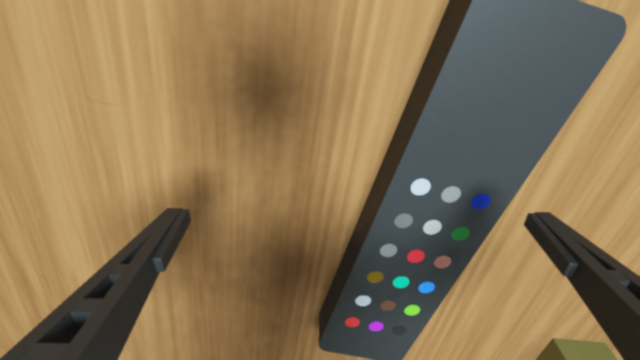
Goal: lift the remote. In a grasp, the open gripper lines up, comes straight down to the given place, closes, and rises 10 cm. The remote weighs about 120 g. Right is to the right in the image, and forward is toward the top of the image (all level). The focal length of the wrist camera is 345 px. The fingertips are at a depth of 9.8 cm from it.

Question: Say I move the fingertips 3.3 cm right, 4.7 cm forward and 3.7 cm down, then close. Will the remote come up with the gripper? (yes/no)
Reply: yes
